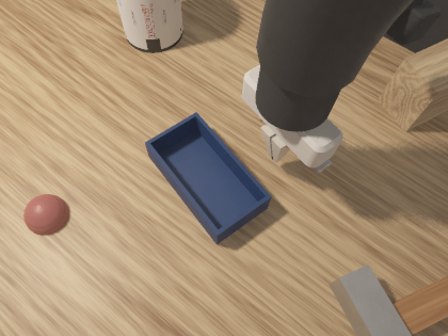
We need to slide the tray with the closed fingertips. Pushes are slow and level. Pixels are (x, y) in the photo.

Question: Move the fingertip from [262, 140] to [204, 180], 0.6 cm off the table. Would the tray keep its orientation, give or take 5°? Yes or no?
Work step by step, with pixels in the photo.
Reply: In the photo, it goes mostly left.
The center of mass is at [206, 177].
The push's line passes through the center of mass.
Pushing left, through the center of mass, slides it with almost no turn.
Answer: Yes
